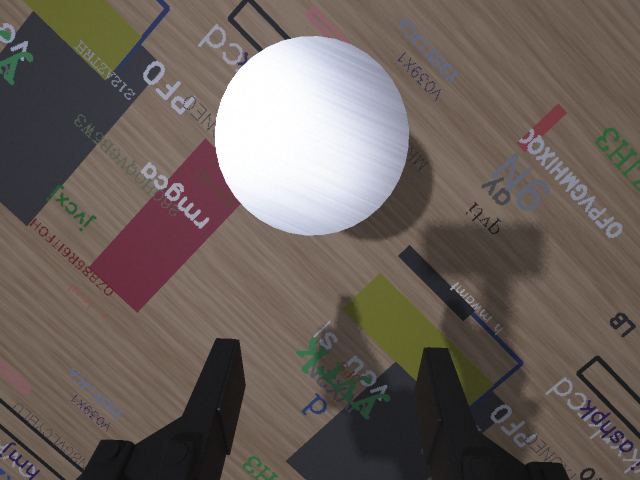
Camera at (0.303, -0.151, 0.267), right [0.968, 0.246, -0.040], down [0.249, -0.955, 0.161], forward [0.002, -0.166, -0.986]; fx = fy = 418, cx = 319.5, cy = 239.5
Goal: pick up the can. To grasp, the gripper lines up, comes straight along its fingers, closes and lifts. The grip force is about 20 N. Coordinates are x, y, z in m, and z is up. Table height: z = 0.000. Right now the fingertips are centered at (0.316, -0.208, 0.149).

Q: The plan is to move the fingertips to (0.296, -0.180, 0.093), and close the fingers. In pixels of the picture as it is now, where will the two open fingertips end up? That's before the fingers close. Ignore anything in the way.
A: (241, 231) and (366, 235)

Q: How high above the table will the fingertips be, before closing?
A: 0.093 m

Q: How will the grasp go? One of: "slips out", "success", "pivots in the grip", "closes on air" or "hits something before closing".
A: slips out
